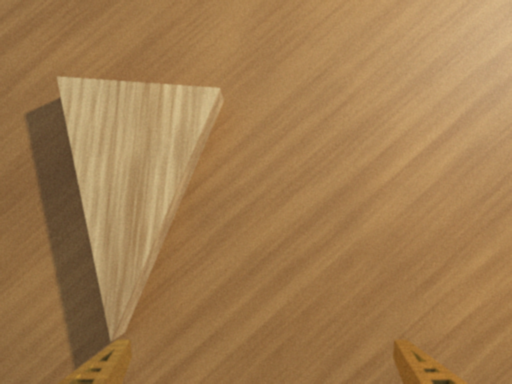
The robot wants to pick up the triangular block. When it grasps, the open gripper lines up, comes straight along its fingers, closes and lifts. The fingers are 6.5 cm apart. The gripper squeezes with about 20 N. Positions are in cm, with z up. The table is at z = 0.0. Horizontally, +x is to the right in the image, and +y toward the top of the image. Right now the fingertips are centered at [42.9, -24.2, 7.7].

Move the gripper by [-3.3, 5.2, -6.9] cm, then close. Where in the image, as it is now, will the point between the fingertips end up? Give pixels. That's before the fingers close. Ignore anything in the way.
[182, 178]

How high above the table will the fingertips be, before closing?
0.8 cm

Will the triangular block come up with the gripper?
No
